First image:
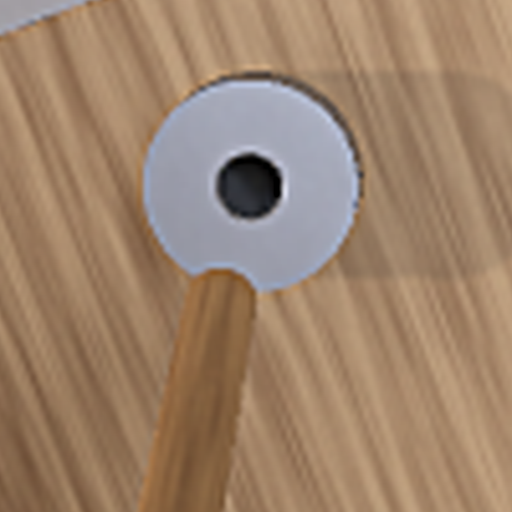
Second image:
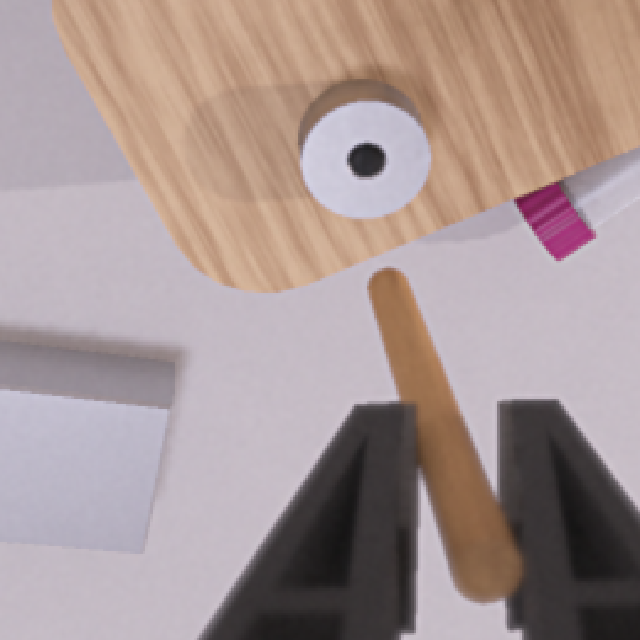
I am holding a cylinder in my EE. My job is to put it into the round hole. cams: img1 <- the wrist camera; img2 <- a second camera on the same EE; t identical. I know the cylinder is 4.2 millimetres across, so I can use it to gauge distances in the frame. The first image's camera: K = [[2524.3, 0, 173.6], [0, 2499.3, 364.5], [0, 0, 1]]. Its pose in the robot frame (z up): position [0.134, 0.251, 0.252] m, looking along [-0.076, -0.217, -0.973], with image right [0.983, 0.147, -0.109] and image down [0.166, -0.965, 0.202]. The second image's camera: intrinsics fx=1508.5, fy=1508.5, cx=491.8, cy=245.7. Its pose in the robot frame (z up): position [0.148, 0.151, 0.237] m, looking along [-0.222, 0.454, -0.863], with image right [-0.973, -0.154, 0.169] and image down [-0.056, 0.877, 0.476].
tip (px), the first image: (221, 300)
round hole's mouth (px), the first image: (249, 187)
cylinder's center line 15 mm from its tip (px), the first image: (198, 420)
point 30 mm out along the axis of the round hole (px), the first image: (208, 254)
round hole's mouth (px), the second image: (366, 161)
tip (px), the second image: (388, 287)
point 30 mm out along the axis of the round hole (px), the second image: (395, 289)
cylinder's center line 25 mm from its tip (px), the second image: (416, 368)
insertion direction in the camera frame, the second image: [-0.17, -0.48, 0.86]
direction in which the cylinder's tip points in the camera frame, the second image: [-0.16, -0.24, 0.96]
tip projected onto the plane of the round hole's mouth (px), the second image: (357, 145)
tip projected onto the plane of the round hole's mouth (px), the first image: (264, 217)

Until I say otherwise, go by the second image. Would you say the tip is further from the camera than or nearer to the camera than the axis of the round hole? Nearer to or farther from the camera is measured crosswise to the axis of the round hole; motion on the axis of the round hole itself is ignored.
nearer

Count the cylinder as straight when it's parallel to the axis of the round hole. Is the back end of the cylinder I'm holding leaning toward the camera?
Yes.

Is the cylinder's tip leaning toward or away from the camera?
It's leaning away from the camera.
